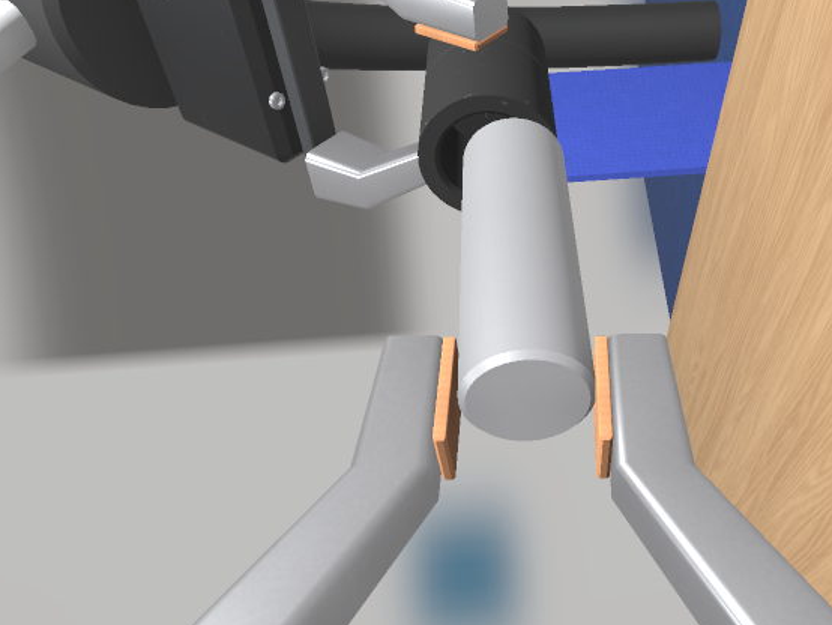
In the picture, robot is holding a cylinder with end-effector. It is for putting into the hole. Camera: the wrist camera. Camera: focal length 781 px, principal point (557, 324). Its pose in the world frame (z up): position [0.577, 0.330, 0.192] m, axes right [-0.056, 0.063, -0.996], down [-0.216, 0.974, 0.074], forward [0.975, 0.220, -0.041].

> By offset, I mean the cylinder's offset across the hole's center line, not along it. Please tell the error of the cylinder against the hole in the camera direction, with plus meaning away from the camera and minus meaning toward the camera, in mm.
-4.0 mm
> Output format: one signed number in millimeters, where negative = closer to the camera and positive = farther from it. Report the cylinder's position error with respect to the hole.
-4.0
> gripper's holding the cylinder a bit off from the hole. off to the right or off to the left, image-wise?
to the right
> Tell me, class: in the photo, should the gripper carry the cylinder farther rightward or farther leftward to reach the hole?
It should carry it farther leftward.
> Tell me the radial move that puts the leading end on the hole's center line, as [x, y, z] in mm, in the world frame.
[2.1, 3.2, 5.5]
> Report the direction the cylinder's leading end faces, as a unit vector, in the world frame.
[0.85, -0.53, -0.01]
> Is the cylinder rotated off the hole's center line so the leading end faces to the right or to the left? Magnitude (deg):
0.0°
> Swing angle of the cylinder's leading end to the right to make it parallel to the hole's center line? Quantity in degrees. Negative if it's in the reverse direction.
0.0
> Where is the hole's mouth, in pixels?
(489, 159)
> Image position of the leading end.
(513, 160)
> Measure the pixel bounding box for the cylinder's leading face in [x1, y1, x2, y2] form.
[468, 120, 558, 197]
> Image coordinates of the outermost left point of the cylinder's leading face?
(468, 161)
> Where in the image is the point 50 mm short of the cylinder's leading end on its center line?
(523, 322)
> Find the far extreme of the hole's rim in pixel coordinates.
(491, 200)
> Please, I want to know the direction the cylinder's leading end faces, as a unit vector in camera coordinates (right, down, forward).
[-0.07, -0.70, 0.71]
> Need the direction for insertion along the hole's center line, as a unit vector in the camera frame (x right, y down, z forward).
[-0.07, -0.70, 0.71]
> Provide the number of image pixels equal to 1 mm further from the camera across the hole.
3.8
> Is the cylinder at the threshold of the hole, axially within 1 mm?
No
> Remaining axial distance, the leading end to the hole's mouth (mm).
6.9 mm
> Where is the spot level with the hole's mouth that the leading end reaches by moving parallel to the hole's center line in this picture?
(512, 143)
